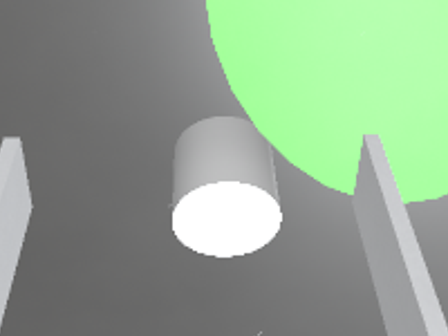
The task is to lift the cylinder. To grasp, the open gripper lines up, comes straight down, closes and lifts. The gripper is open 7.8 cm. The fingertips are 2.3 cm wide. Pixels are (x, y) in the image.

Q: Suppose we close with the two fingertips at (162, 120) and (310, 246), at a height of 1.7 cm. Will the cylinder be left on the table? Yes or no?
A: No
